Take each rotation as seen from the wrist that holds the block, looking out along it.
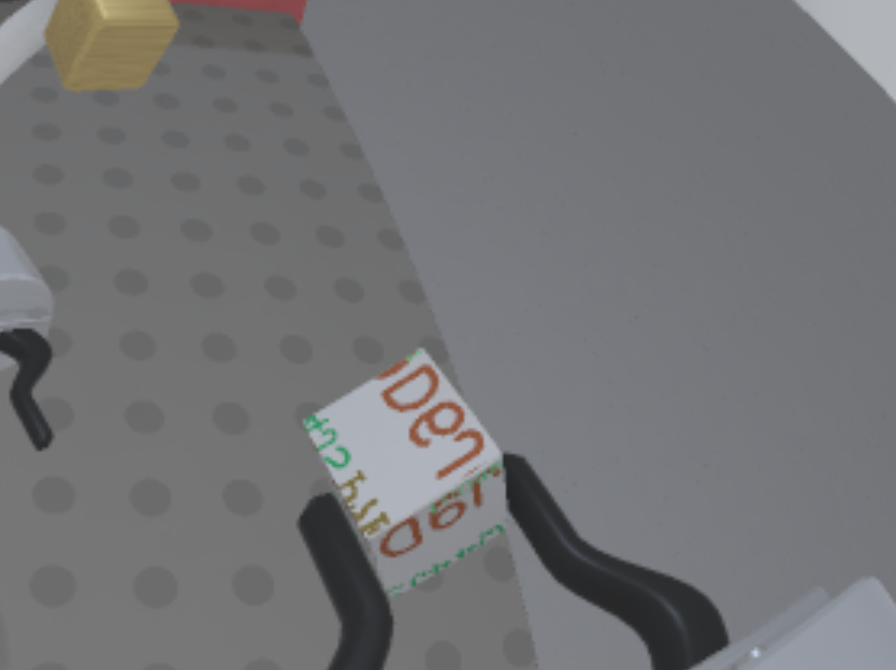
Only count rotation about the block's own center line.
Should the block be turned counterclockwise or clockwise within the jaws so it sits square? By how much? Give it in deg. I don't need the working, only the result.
Clockwise, 31°
